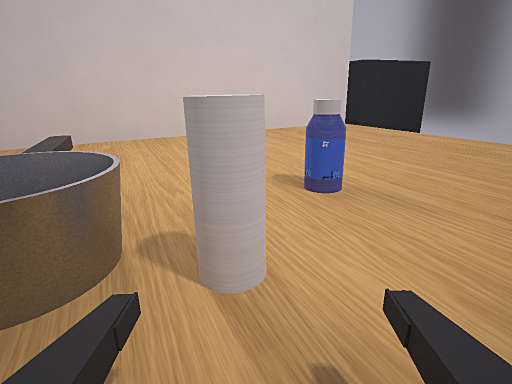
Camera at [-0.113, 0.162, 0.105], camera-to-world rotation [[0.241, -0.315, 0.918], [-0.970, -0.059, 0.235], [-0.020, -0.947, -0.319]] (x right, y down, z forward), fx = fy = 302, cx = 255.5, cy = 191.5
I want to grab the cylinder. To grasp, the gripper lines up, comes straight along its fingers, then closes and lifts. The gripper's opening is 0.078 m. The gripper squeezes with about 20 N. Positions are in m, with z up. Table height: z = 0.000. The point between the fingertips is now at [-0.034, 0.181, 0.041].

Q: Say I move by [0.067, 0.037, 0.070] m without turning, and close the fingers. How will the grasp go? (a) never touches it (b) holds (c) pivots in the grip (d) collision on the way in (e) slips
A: a

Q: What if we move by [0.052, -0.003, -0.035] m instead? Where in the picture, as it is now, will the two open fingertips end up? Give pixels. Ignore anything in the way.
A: [214, 294] and [367, 292]

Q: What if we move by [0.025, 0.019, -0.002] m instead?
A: [134, 261] and [323, 258]
